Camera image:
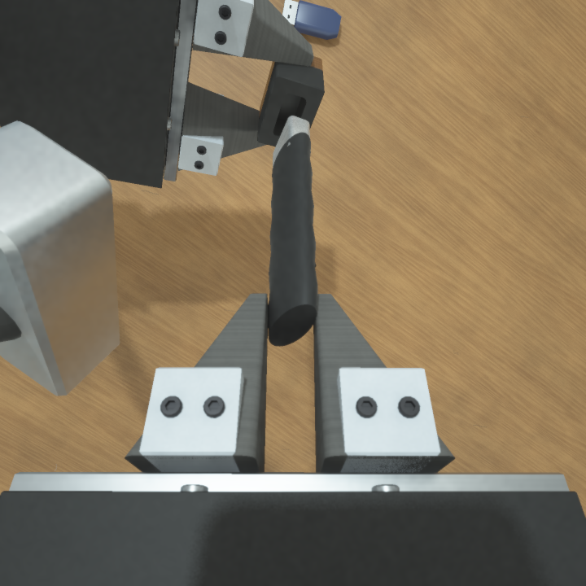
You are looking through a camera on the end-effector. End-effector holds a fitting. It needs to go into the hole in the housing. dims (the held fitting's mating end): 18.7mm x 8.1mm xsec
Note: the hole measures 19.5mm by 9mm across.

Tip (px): (290, 138)
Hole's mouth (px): (289, 117)
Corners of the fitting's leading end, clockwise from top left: (289, 114), (310, 121), (291, 160), (272, 154)
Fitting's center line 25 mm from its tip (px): (290, 184)
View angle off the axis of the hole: 32.6°
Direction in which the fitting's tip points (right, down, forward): [-0.01, -0.82, 0.57]
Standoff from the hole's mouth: 19 mm
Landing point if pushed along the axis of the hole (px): (290, 108)
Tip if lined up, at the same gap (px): (288, 147)
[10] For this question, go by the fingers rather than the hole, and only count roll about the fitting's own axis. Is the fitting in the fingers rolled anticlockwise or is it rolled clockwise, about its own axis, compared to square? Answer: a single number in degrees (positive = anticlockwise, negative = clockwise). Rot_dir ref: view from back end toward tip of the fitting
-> -21.6
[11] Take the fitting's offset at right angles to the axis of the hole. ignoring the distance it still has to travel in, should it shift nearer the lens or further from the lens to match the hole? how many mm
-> further from the lens, 4 mm
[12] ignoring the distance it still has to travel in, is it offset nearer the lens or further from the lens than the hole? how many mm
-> nearer the lens, 4 mm
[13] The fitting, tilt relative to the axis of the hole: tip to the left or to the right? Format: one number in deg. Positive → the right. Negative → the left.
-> -0.3
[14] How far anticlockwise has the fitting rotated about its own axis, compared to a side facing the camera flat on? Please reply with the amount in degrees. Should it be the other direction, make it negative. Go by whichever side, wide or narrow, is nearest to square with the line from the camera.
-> -21.9
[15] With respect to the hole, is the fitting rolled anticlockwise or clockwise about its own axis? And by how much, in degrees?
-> 4.0° clockwise
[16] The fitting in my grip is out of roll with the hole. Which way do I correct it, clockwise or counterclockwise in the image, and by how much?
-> Counterclockwise, by 4.0°.
